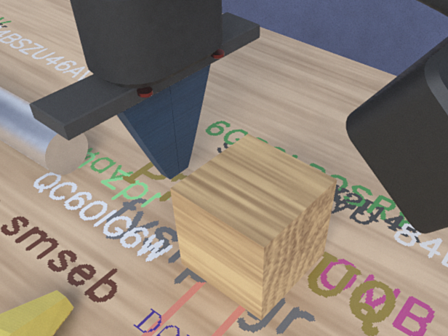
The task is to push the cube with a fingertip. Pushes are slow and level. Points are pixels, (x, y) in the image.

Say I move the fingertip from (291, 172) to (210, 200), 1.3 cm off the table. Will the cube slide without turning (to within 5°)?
No.

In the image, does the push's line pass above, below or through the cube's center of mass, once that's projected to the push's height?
Above it

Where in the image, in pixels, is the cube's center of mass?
(254, 224)

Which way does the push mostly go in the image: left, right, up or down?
left
